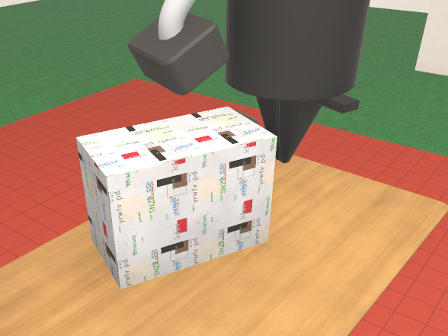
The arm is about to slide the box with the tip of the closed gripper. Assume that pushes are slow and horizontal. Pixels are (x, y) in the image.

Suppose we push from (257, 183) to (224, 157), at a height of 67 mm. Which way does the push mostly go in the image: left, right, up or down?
left

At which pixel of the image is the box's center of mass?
(177, 192)

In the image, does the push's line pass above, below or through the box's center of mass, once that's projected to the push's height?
Above it

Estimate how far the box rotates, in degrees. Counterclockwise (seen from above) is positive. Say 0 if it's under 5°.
22
